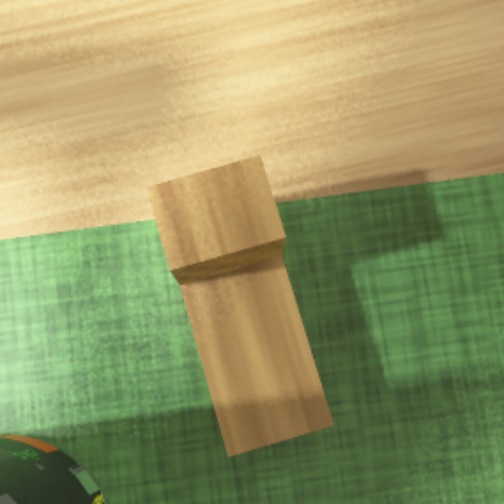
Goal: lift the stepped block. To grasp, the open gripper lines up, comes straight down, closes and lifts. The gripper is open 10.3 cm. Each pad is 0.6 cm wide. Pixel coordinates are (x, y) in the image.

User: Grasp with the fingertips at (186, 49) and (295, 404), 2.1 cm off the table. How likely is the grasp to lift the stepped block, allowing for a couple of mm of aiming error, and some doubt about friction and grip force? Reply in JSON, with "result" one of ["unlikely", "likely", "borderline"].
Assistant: {"result": "likely"}
